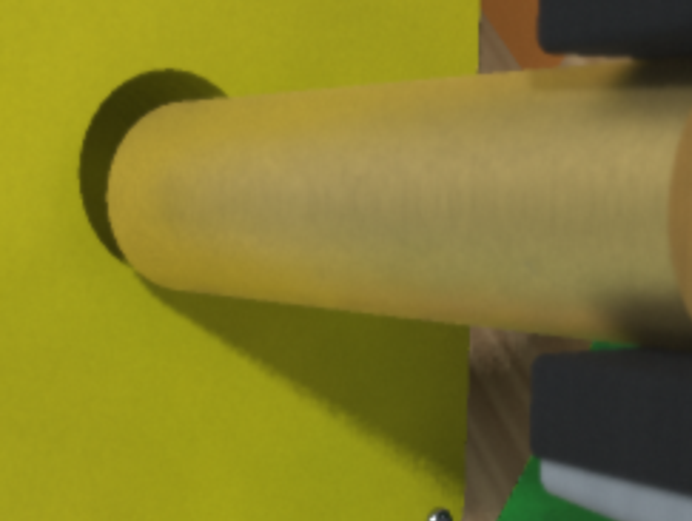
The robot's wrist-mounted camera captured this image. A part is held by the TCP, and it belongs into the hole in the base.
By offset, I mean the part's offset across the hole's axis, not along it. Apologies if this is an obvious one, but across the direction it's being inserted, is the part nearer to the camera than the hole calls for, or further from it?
nearer

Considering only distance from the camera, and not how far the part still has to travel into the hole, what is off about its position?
It is too close to the camera

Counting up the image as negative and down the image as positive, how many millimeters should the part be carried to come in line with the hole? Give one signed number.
-3 mm

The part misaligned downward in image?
Yes

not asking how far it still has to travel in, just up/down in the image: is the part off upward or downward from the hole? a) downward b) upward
a

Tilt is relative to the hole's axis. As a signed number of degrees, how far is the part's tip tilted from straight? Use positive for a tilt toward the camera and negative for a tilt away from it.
+2°
